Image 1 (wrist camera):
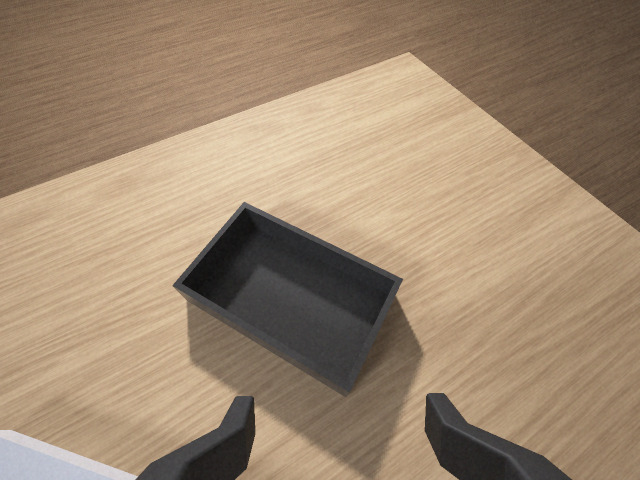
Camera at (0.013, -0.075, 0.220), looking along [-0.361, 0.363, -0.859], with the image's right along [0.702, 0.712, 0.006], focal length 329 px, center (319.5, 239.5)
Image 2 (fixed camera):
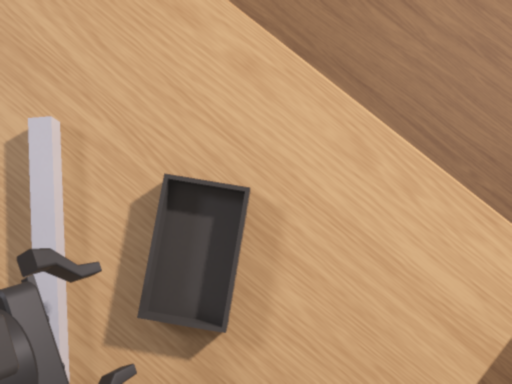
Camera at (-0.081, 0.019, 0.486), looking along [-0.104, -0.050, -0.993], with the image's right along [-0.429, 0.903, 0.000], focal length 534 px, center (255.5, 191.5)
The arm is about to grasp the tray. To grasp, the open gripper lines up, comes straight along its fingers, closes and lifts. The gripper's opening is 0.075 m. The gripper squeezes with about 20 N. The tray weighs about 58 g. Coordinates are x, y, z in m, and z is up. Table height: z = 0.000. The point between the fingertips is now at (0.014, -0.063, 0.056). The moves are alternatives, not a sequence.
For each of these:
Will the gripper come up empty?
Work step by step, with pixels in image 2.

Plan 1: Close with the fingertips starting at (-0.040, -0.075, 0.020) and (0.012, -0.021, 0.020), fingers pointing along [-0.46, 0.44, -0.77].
Open fingertips: (137, 250) and (167, 333)
Their height above the table: 0.020 m
Way in: clear.
The fingers overlap it by 0.016 m from their tips.
They meet a corner or a slope.
That's too steep for friction to hold.
Answer: Yes.

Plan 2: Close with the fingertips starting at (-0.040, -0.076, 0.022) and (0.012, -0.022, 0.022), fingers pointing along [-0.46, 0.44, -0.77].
Open fingertips: (136, 249) and (165, 332)
Their height above the table: 0.022 m
Way in: clear.
The fingers overlap it by 0.014 m from their tips.
They meet a corner or a slope.
That's too steep for friction to hold.
Answer: Yes.

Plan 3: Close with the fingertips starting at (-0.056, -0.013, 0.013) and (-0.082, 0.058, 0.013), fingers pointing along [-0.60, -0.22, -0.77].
Open fingertips: (211, 264) and (296, 272)
Their height above the table: 0.013 m
Way in: clear.
The fingers overlap it by 0.025 m from their tips.
Width at the pads: 0.004 m
Once gripped, the pads press on it head-on.
Weight: about 58 g
Center of mass: (196, 251)
The pads can hold that.
Answer: No.
